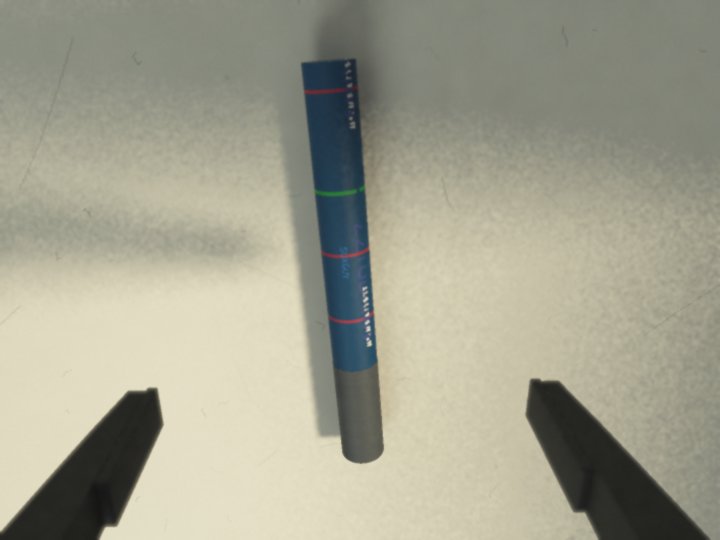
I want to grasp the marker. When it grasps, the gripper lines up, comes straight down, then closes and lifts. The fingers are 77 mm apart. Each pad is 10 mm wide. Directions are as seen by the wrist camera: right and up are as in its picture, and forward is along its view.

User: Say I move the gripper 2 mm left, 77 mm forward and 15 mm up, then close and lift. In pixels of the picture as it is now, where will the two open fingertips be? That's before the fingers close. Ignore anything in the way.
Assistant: (236, 309) and (456, 305)

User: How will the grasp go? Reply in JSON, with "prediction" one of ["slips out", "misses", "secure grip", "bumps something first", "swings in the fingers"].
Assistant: {"prediction": "secure grip"}

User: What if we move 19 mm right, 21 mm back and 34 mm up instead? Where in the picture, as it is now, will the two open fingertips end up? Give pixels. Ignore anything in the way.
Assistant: (231, 236) and (672, 229)

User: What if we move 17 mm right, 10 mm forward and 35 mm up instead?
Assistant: (249, 241) and (586, 235)
